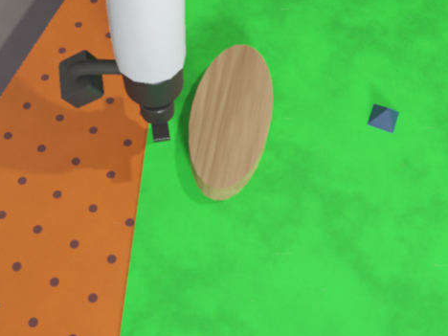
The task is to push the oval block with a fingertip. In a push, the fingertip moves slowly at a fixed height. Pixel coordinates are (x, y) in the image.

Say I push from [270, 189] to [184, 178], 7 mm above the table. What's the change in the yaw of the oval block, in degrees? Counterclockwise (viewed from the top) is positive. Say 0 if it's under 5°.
-34
